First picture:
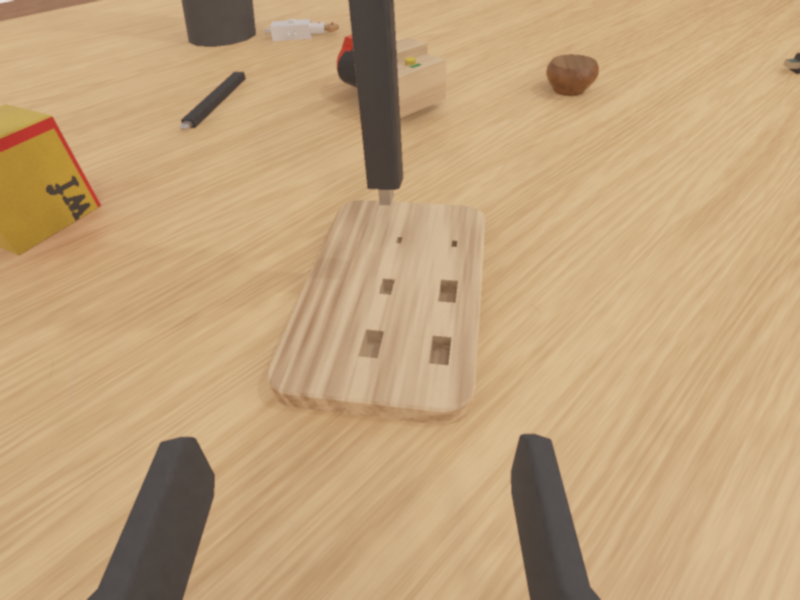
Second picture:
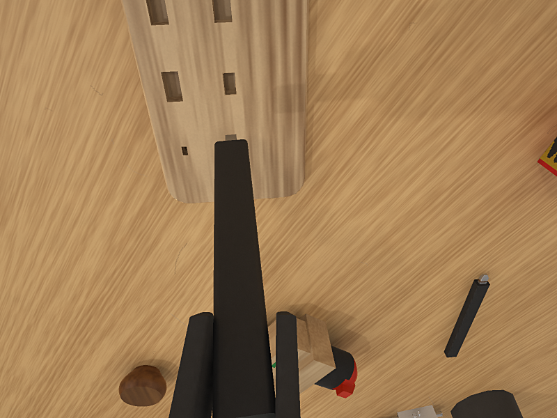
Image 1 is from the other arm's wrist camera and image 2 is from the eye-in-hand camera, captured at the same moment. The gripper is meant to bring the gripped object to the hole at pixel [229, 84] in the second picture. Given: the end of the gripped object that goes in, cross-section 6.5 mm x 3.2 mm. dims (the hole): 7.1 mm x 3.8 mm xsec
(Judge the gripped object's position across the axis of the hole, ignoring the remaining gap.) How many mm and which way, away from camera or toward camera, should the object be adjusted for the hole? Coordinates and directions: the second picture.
9.6 mm toward the camera.

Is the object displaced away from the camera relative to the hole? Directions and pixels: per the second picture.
Yes

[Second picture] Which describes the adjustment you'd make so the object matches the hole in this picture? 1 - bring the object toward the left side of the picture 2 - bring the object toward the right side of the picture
1

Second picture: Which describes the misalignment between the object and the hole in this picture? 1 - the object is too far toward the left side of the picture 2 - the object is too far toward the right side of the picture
2

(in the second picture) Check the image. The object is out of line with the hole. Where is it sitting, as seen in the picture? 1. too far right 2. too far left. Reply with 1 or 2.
1

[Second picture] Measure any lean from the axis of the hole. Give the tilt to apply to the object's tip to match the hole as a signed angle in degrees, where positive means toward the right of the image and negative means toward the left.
+3°

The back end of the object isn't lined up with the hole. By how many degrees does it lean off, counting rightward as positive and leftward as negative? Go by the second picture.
+3°

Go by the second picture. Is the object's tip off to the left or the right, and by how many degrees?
The left, 3°

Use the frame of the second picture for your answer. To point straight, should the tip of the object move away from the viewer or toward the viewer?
away

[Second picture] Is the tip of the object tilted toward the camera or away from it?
toward

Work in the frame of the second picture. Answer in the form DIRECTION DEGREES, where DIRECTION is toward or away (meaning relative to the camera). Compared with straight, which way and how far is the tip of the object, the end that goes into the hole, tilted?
toward 7
